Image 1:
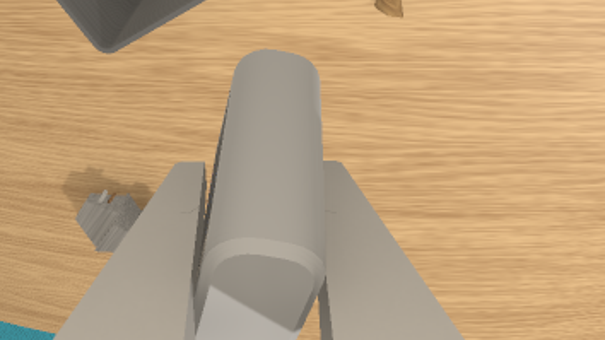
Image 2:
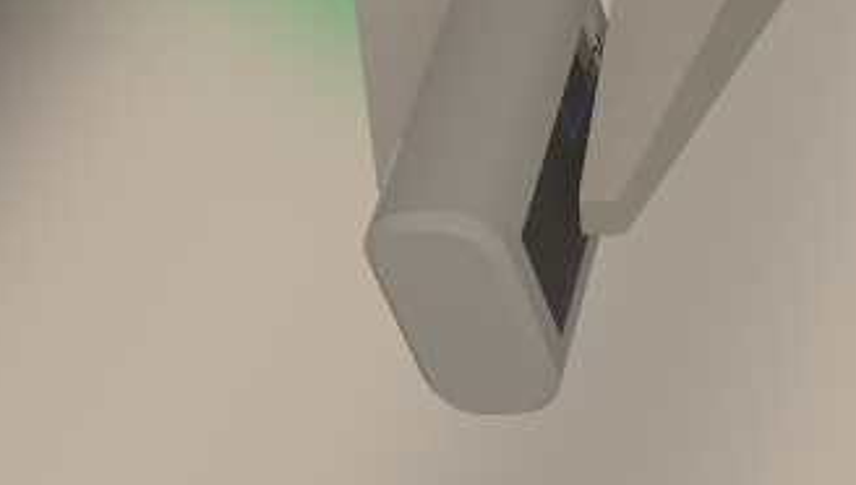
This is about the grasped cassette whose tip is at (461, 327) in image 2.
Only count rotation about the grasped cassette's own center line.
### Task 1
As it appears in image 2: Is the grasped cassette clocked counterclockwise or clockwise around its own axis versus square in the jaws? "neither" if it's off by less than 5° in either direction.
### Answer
Counterclockwise
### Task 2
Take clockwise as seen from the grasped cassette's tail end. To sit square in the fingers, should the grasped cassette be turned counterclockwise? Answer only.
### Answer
Yes
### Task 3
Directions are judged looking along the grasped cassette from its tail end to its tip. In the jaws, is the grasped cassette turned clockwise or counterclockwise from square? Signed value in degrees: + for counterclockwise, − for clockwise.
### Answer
-12
